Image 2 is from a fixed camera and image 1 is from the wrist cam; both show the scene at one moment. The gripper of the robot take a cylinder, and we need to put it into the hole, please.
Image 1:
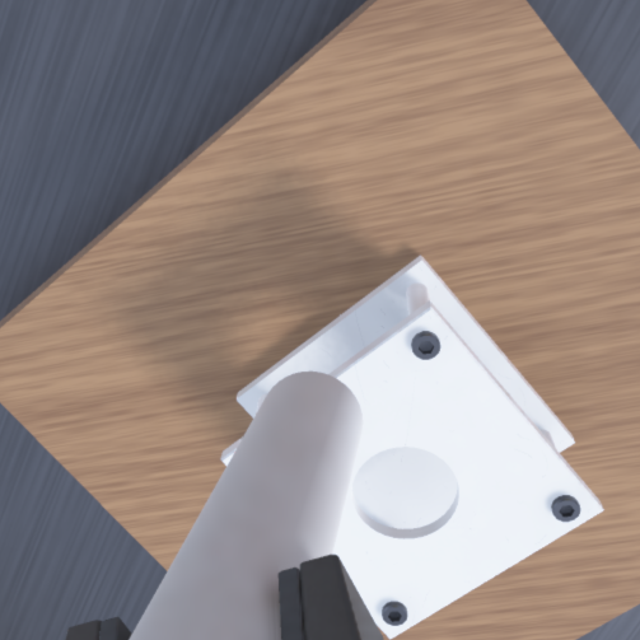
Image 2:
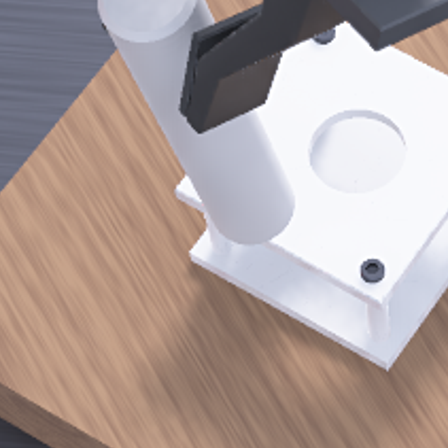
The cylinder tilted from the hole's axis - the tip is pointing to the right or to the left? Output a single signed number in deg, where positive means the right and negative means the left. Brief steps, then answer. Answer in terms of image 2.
Tip at (254, 207)
50 mm back along its center line: (205, 112)
If it were straight, that would be at (230, 83)
The difference has a component of 28.9 px to the left
At about 5.07 px/mm, that's 28.9 / 5.07 = 5.7 mm
Its back end leans asin(5.7 / 50) = 7° that way, so its tip points to the right
Answer: 7
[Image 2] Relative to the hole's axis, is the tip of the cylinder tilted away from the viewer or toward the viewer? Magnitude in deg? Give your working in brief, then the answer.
If it were straight, the cylinder would be seen about 30° from end-on
It's seen about 25° from end-on
Its back end leans 30 - 25 = 5° toward the viewer, so its tip points away from the viewer
Answer: away, 5 degrees
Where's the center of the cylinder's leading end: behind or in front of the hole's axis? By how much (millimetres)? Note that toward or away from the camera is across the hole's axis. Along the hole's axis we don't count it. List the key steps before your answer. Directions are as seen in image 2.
Image 2: tip at (254, 207), hole at (357, 150)
Image 1: tip at (312, 417), hole at (405, 493)
Let g be the gap along the axis, d the offset away from image 2's camera, and s the offset to the right in image 2
s ≈ -24.1 mm
In image 2 it looks -9.5 mm out along the axis: 0.51 g + 0.86 d + 0.03 s = -9.5
In image 1 it looks -15.3 mm across the axis (right is positive): 0.97 d - 0.26 s = -15.3
Solving: g = 20.3 mm, d = -22.2 mm
Answer: in front, 22.2 mm
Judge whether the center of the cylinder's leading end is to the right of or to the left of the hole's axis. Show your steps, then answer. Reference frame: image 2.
Tip at (254, 207), hole at (357, 150)
Gap along the axis ≈ 20.4 mm
Pushed straight in, it lands at (262, 253)
Its miss has a component of 108.9 px to the left
Scale that way ≈ 4.51 px/mm
Offset = 108.9 / 4.51 = 24.1 mm
Answer: left
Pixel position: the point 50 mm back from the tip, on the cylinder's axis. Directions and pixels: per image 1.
(264, 540)
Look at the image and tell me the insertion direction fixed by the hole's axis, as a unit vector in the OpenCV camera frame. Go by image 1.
[0.12, -0.36, 0.92]
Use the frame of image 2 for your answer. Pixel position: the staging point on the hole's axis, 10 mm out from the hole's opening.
(354, 127)
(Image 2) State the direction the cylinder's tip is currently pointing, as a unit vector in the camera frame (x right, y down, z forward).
[0.10, 0.36, 0.93]
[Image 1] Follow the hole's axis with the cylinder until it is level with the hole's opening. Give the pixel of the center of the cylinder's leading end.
(316, 371)
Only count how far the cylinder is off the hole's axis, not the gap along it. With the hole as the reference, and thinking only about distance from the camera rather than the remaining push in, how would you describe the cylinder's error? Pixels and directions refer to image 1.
Closer to the camera than the target
